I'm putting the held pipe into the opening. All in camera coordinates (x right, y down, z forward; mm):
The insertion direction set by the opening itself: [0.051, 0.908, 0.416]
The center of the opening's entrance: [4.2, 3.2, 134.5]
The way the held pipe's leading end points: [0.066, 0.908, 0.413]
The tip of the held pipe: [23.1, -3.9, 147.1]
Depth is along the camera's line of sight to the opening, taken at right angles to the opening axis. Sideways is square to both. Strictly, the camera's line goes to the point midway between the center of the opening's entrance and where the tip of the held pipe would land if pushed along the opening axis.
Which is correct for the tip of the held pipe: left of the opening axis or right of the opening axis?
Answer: Right

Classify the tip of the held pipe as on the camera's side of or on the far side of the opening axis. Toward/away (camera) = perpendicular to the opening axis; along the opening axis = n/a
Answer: Far side

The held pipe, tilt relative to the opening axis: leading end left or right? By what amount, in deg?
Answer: 1° right
